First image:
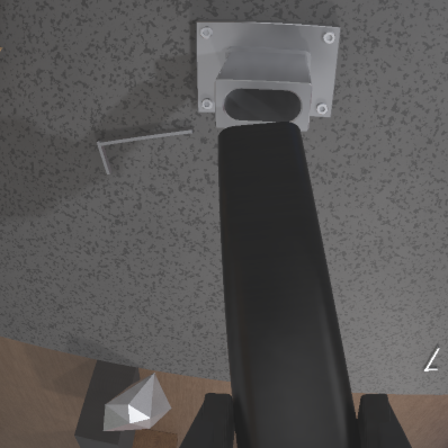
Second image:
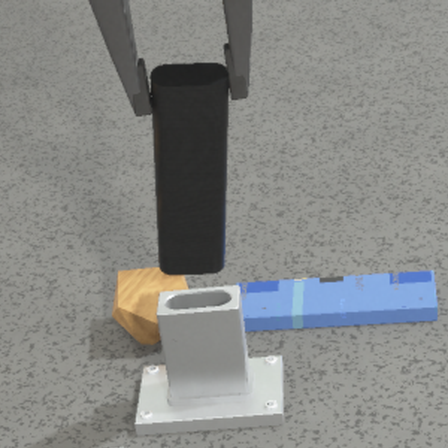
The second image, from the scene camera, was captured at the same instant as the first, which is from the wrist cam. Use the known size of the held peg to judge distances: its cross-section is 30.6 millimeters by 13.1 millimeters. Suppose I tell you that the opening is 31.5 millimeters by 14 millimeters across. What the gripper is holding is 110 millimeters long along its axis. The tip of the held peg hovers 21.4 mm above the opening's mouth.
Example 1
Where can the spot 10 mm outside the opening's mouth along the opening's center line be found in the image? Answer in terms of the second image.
[195, 281]
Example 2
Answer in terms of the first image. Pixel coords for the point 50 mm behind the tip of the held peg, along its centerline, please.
[273, 256]
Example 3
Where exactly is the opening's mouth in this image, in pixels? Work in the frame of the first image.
[262, 106]
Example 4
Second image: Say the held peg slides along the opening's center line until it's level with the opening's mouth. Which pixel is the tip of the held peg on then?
[197, 303]
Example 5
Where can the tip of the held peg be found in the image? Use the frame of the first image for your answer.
[259, 136]
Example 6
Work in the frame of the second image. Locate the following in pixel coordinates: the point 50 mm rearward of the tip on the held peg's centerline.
[191, 186]
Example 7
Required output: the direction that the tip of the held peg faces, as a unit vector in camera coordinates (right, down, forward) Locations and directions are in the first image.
[-0.14, -0.82, 0.55]
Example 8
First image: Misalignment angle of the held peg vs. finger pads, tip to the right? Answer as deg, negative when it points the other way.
-8.2
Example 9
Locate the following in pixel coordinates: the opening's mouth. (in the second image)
[198, 299]
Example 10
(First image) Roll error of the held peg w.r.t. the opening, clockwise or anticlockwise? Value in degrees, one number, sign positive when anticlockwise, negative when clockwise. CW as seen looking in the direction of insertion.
4.2
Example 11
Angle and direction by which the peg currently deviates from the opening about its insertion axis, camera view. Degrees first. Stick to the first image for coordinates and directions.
4.2° counterclockwise
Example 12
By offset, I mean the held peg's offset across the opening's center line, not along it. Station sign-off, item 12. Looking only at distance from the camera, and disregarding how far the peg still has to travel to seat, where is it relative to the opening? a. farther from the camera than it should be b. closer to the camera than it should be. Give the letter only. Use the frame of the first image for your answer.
a
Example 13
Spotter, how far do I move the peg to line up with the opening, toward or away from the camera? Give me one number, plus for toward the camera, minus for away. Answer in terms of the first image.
+3.8 mm
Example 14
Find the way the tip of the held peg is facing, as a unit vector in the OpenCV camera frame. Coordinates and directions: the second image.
[0.01, 0.55, 0.83]
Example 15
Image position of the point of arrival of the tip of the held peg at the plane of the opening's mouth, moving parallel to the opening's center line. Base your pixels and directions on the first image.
[262, 114]
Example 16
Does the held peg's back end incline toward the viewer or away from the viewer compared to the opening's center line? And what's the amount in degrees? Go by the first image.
away, 18.8°
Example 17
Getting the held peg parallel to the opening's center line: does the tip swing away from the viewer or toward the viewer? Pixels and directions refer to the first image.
away
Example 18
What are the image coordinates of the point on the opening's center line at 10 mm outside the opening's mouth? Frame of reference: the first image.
[261, 115]
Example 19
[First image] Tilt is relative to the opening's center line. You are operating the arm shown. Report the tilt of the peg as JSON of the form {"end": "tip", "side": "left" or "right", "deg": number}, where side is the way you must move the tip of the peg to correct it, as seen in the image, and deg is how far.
{"end": "tip", "side": "right", "deg": 9.4}
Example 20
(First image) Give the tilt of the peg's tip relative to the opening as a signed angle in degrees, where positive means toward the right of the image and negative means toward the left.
-9.4°
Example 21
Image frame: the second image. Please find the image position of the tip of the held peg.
[191, 264]
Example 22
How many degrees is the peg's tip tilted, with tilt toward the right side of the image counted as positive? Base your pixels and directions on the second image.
-5.3°
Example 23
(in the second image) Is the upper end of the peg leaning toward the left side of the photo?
No
